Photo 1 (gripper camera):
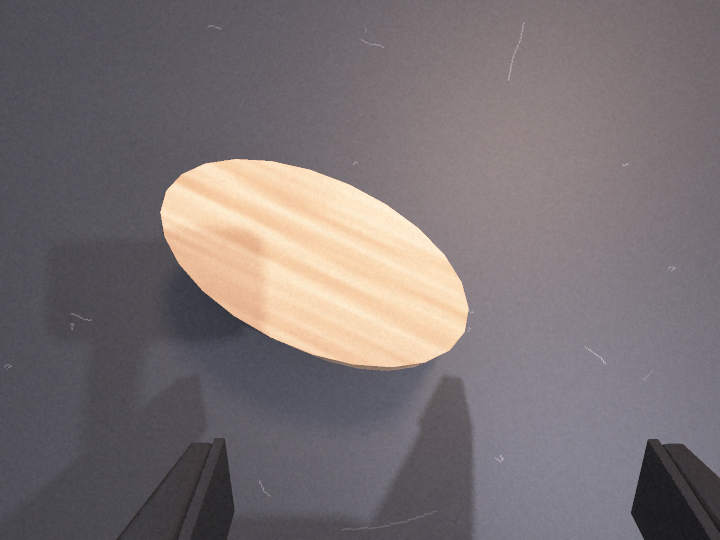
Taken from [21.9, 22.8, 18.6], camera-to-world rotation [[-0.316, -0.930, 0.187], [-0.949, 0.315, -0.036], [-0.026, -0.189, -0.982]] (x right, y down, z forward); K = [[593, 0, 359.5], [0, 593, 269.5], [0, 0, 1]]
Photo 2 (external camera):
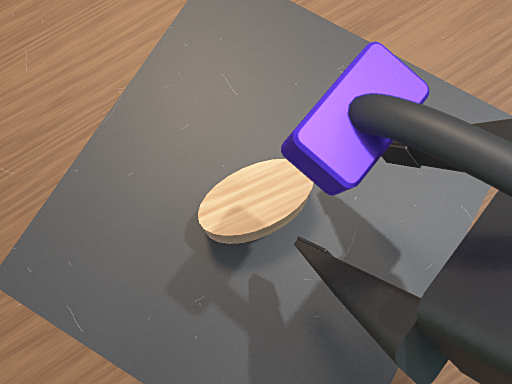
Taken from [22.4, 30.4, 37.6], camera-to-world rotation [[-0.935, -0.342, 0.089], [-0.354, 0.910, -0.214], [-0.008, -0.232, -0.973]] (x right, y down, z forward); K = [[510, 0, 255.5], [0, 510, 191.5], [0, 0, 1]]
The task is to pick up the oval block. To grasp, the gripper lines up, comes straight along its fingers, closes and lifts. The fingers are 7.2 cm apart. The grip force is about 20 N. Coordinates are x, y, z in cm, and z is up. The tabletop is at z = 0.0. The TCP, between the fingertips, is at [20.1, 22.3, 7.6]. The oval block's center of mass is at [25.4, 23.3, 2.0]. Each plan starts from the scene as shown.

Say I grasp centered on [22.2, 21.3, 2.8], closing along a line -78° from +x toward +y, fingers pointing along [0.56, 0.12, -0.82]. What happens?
It slips out as the fingers close.

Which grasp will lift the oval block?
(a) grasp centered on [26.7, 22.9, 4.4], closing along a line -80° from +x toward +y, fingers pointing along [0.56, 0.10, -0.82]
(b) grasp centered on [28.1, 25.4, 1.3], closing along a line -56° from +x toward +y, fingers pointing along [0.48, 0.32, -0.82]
(b)

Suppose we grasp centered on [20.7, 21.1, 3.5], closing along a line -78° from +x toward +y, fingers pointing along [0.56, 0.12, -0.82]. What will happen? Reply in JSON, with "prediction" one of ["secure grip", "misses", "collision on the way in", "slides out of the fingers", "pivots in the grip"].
{"prediction": "misses"}

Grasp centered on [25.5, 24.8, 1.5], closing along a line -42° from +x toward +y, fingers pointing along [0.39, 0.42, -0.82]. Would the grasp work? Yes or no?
Yes

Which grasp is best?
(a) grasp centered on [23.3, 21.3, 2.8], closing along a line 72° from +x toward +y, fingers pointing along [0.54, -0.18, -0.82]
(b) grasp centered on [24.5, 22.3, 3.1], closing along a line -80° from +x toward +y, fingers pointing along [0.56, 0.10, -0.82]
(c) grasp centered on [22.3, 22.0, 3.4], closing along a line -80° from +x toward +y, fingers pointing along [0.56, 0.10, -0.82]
(b)

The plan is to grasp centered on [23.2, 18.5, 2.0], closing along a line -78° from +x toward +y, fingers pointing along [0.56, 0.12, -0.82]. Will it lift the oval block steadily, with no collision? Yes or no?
No
